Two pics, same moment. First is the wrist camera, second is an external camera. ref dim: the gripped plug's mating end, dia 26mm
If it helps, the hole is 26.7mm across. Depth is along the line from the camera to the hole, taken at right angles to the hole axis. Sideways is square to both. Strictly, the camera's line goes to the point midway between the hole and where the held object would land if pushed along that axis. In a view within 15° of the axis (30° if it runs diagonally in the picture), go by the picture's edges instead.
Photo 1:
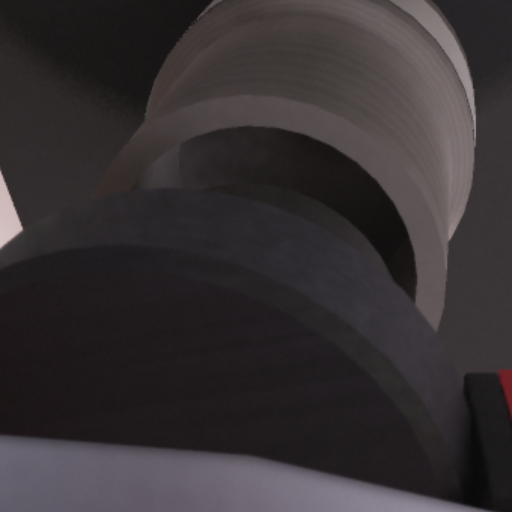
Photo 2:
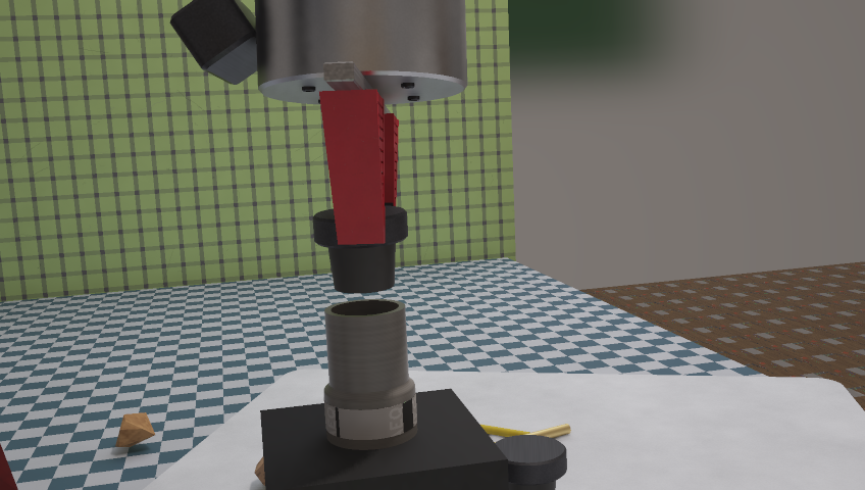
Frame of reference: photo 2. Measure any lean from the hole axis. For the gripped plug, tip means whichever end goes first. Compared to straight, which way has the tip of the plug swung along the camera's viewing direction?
Away from the camera
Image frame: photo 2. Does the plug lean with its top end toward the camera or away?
toward
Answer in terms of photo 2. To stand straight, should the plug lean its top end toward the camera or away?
away
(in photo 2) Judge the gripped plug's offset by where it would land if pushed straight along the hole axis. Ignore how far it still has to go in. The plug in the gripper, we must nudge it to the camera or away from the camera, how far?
To the camera, 0.9 mm.
